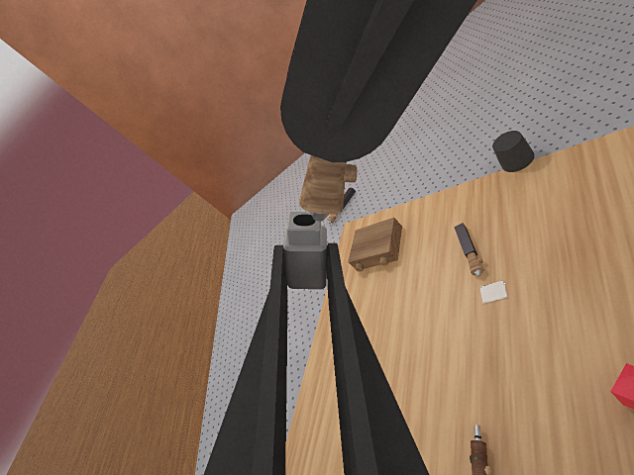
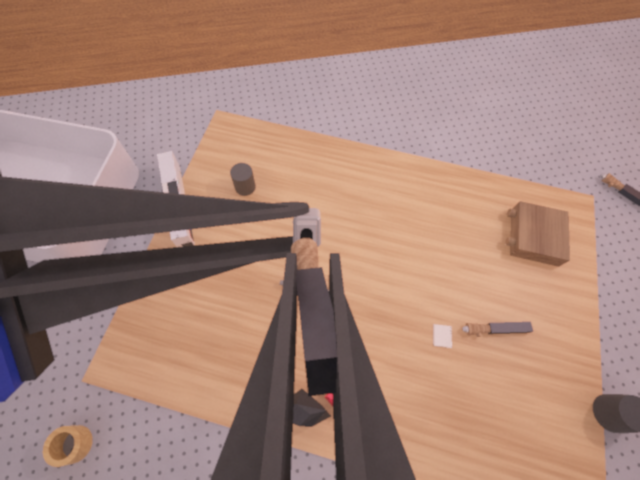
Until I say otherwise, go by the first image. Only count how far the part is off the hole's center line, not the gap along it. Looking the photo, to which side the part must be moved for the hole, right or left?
Left
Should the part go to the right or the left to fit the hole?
It should go to the left.
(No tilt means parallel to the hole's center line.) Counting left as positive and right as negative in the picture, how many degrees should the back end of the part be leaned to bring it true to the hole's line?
8.4°
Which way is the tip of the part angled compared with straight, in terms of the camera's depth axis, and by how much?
Toward the camera, 4.7°
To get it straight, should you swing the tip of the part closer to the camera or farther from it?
farther
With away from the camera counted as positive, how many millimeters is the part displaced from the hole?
-1.2 mm
